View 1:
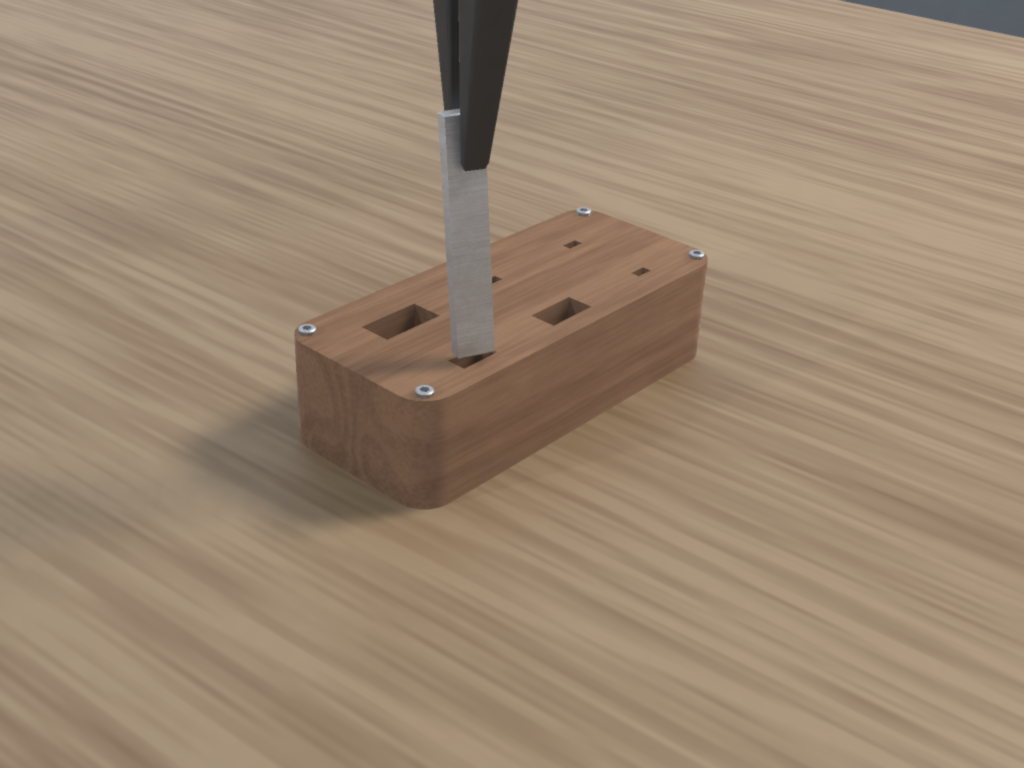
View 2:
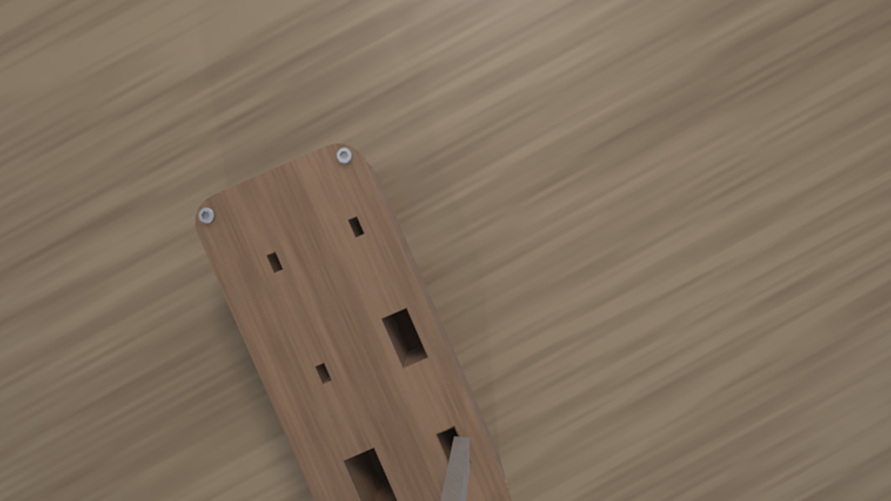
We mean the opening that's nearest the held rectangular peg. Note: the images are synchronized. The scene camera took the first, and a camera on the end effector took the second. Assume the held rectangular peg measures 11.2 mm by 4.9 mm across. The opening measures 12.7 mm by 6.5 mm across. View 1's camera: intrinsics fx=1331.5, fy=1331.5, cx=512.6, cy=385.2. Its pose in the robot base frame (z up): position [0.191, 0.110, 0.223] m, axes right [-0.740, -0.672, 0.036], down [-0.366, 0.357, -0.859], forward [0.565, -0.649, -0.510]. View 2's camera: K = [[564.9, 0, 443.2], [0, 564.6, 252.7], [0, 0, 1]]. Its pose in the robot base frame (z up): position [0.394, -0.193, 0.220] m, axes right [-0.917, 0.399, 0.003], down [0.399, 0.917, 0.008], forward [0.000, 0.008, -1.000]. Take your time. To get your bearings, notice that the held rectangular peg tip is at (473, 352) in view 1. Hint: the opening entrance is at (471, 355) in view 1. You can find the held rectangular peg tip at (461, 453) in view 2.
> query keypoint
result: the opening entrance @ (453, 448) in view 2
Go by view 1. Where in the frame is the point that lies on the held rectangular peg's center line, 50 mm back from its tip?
(464, 182)
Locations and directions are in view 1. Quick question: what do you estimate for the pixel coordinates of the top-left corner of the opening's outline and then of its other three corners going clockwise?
(447, 359), (478, 344), (494, 352), (464, 367)
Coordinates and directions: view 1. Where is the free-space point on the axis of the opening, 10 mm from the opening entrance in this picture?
(472, 324)
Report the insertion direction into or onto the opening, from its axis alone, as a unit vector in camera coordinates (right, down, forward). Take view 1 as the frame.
[-0.04, 0.86, 0.51]
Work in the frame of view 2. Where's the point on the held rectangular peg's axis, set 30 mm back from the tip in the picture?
(454, 496)
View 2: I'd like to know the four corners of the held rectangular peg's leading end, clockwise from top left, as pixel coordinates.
(454, 436), (469, 436), (469, 470), (454, 470)
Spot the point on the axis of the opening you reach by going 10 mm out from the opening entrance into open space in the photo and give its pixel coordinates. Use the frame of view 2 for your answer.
(453, 460)
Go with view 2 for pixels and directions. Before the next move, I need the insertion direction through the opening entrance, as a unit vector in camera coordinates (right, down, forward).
[0.00, -0.01, 1.00]
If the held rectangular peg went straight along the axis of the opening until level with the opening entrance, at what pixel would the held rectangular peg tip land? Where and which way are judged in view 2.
(461, 450)
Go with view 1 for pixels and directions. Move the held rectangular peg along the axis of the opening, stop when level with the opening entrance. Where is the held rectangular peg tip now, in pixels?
(473, 360)
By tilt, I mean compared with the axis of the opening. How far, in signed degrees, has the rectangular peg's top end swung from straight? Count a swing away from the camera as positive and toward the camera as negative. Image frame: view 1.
+5°
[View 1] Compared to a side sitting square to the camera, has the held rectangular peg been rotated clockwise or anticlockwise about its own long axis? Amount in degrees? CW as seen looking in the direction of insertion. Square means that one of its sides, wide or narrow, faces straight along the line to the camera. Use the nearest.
Anticlockwise, 21°
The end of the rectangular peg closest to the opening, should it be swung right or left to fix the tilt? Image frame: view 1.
It should be swung left.
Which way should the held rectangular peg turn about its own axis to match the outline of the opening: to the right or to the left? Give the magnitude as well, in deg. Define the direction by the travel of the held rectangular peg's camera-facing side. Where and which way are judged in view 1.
Right, 24°
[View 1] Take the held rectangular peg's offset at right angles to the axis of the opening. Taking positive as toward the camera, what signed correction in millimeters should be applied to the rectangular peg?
-2.8 mm
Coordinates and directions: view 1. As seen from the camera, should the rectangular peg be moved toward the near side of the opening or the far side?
far
